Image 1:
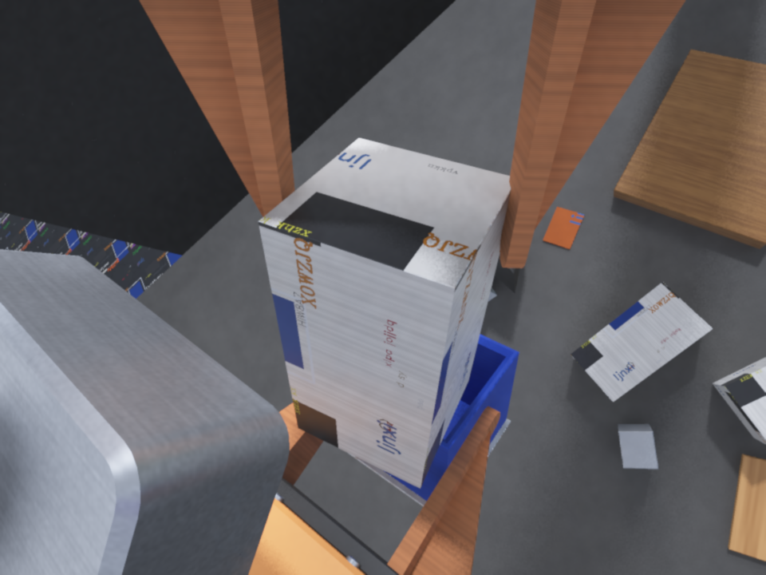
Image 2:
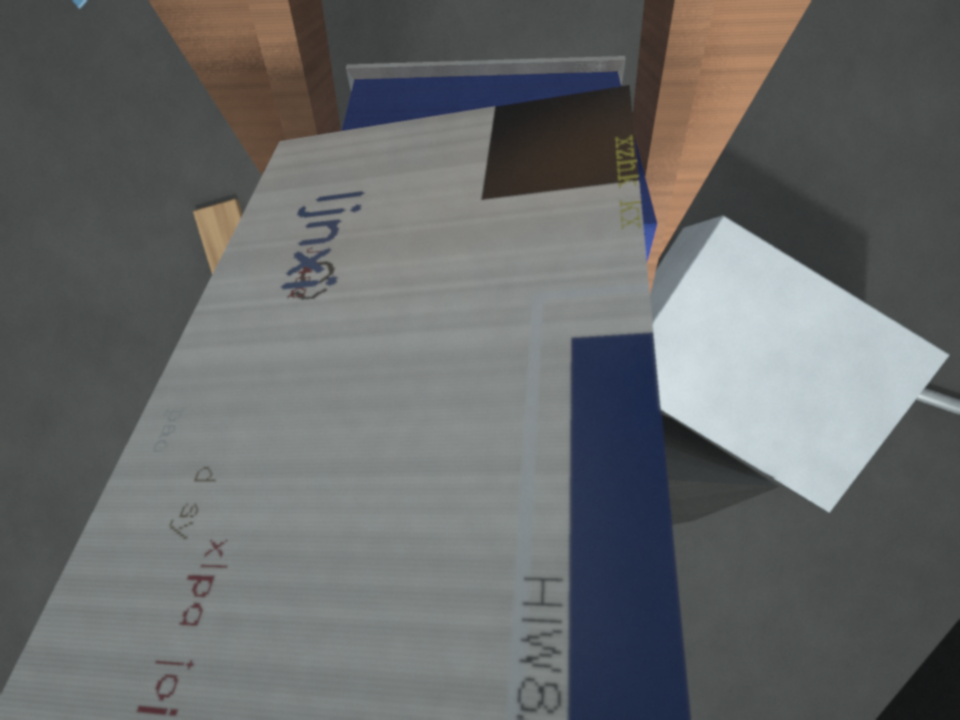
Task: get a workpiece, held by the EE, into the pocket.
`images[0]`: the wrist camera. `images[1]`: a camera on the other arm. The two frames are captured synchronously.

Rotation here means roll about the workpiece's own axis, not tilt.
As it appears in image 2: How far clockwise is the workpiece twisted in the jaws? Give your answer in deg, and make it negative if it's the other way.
24
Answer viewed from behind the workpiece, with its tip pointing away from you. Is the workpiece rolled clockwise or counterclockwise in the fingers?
clockwise
